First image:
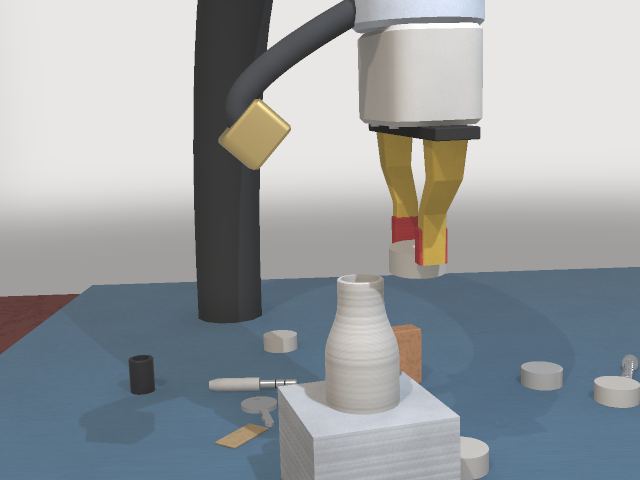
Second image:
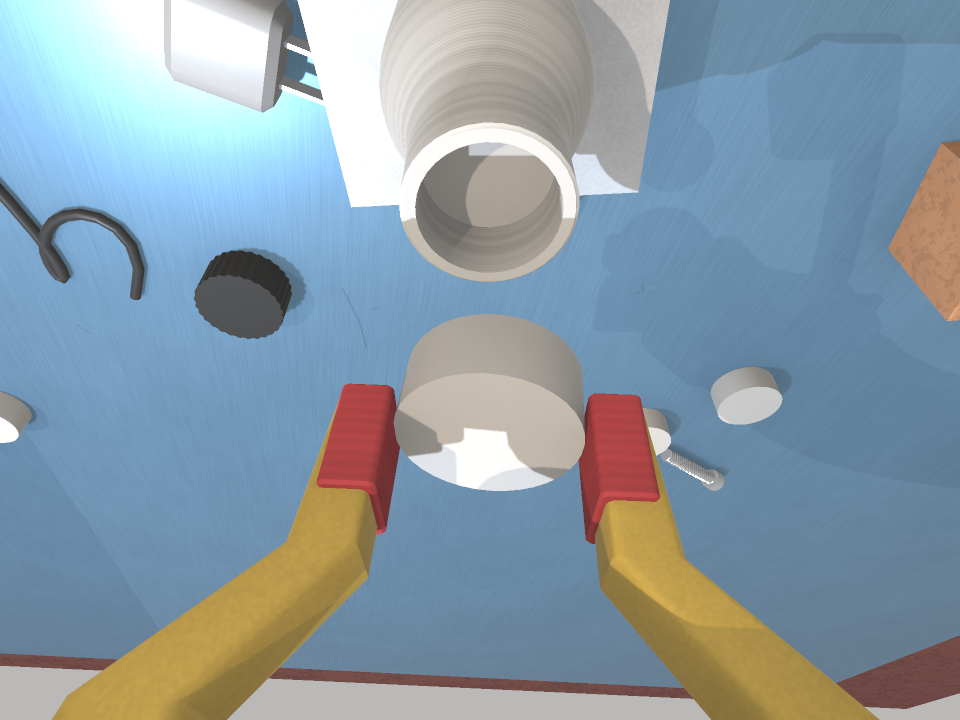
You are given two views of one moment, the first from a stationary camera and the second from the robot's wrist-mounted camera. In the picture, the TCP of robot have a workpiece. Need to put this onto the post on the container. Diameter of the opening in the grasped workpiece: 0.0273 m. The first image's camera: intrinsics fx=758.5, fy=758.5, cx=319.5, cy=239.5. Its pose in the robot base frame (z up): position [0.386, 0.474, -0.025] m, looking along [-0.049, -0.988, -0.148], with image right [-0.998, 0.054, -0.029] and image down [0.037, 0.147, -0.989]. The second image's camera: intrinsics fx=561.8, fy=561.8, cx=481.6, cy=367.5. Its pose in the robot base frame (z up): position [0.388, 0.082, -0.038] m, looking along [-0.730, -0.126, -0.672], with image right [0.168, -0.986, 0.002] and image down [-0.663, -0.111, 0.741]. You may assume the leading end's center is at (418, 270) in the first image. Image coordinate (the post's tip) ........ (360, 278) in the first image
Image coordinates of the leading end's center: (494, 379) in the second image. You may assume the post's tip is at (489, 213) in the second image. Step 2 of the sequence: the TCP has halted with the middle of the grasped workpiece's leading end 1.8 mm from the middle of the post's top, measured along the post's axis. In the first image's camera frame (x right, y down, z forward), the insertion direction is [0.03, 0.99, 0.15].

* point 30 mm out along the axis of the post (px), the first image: (359, 223)
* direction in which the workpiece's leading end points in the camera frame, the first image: [0.04, 0.97, 0.25]
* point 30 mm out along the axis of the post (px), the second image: (492, 372)
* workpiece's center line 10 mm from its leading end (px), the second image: (489, 422)
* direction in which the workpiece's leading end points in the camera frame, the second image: [0.10, -0.72, 0.69]
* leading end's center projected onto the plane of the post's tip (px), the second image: (494, 372)
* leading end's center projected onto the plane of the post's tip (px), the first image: (418, 273)
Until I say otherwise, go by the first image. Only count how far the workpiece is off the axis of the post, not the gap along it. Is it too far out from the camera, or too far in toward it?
Too far out from the camera, 11 mm.
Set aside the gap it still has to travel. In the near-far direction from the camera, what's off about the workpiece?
It's too far from the camera.
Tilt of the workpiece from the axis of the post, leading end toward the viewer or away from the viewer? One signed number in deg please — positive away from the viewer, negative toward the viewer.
6
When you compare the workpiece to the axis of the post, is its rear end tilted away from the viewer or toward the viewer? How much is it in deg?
6° toward
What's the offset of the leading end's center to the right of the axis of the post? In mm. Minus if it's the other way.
32
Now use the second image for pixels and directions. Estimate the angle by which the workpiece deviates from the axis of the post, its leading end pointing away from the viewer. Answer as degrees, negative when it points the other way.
2
